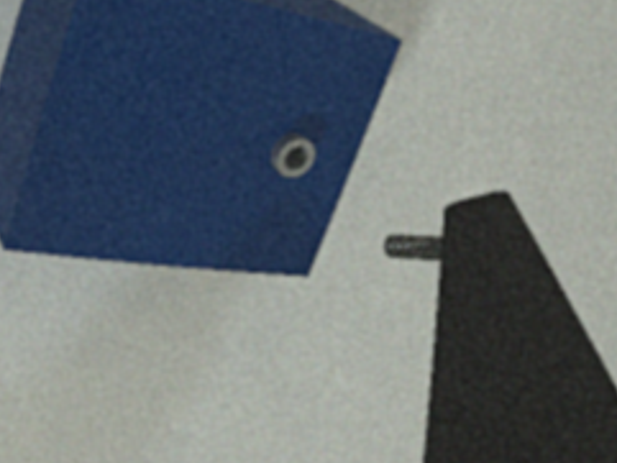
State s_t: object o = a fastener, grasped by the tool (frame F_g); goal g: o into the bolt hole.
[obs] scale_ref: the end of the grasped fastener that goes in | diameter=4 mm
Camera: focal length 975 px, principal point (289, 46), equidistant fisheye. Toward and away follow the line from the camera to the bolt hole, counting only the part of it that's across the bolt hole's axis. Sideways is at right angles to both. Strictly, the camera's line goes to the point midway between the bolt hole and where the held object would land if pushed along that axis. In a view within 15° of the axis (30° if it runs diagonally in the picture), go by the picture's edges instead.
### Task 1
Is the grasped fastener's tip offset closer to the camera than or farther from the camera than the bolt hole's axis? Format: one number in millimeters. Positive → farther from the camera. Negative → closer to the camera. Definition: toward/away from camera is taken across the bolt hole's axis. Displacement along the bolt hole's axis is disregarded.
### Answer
0.5
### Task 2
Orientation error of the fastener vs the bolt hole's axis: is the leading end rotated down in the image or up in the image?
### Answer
down
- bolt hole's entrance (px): (296, 158)
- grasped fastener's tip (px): (390, 246)
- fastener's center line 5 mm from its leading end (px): (414, 247)
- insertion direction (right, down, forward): [-0.47, -0.34, 0.82]
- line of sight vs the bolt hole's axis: 39.7°
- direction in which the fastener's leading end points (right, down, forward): [-0.69, 0.10, 0.72]
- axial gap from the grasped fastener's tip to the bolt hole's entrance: 31.7 mm
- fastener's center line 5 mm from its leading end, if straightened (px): (407, 261)
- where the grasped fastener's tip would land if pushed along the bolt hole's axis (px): (296, 161)
